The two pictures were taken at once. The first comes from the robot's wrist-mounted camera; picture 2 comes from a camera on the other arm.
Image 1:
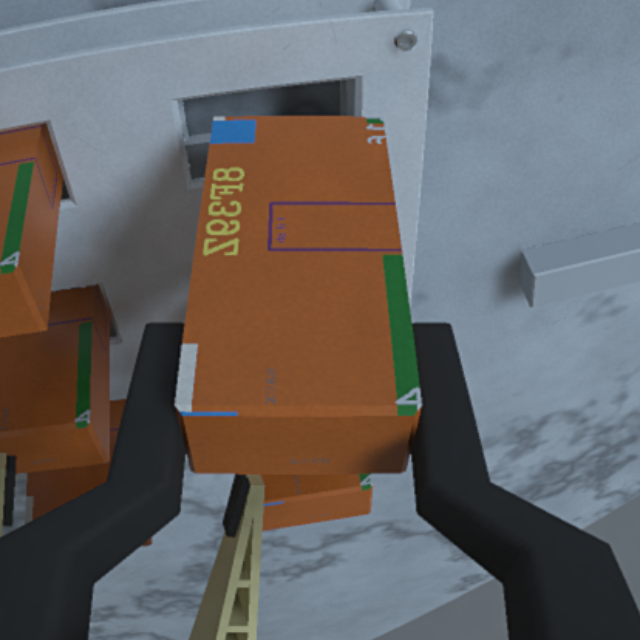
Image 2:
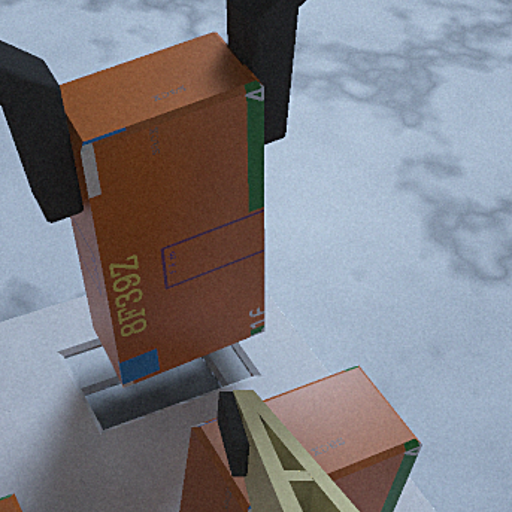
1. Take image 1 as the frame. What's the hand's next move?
Tilt the grasped block's rear end 8° to the right, pivoting on its tip. Turn it 3° anticlockwise, as seen from its rear end. Shift the grasped block 4.5 mm to the left. Then guide it straight in.

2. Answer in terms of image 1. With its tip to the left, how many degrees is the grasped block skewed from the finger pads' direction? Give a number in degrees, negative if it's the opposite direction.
0

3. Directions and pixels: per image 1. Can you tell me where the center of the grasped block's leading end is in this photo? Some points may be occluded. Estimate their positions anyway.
(298,149)

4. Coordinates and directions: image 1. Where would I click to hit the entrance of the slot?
(271,133)

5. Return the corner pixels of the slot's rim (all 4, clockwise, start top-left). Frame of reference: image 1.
(177,103), (356,80), (356,162), (192,184)

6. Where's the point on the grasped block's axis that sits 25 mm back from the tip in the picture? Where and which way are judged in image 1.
(298,237)

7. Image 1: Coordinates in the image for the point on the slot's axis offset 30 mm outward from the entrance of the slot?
(292,234)

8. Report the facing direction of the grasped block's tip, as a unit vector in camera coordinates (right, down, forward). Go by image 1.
[0.00, -0.75, 0.66]

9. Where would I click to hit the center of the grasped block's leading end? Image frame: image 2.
(177,332)

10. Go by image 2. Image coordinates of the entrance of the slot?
(158,363)

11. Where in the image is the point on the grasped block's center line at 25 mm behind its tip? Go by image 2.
(169,253)

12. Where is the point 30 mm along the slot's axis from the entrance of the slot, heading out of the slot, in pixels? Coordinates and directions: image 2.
(167,265)

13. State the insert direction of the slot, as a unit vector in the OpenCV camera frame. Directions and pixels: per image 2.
[-0.01, 0.72, 0.69]

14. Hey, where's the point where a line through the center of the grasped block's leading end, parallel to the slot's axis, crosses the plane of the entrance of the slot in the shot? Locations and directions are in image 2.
(175,354)

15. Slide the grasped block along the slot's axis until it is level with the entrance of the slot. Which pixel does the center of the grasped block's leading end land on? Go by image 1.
(292,128)
